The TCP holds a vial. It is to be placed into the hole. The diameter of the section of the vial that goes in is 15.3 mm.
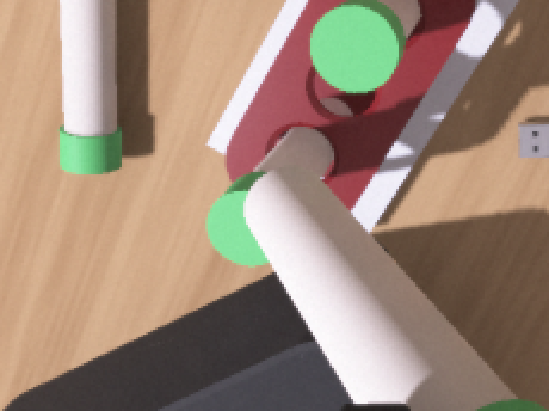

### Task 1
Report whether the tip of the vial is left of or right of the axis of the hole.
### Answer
Right
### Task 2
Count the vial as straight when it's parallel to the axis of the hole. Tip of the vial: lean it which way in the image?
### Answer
Right
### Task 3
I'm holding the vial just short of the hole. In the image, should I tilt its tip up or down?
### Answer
Down
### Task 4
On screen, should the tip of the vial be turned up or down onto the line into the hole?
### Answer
down
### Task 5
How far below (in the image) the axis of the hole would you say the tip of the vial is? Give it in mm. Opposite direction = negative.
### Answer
3
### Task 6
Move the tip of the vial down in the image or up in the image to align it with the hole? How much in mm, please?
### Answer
3 mm up
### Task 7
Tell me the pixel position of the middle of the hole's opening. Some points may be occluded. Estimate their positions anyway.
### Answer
(343, 88)
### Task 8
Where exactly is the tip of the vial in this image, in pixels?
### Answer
(286, 203)
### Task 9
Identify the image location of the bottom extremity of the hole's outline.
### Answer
(346, 118)
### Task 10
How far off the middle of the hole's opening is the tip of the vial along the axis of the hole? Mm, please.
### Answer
78 mm
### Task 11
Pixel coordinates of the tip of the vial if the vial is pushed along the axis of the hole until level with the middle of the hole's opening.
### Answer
(358, 99)
